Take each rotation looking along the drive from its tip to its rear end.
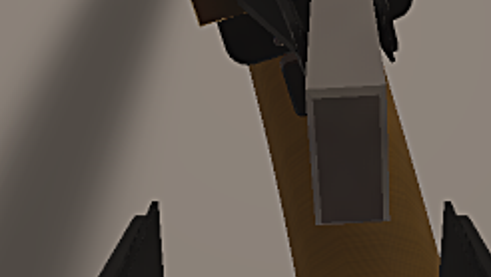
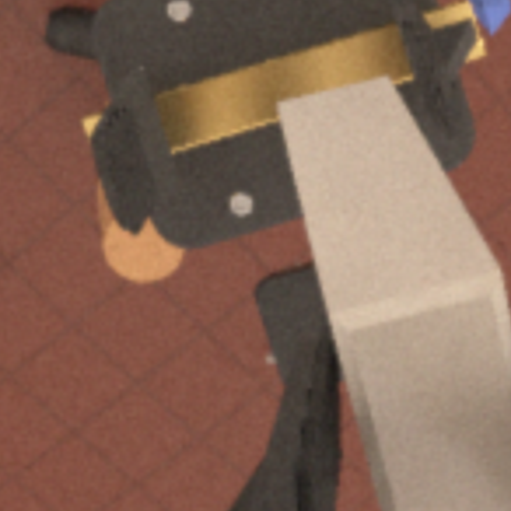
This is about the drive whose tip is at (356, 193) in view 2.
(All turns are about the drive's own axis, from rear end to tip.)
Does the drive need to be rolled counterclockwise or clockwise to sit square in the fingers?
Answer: counterclockwise

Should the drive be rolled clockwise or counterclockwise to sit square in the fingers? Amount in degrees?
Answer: counterclockwise, 12°
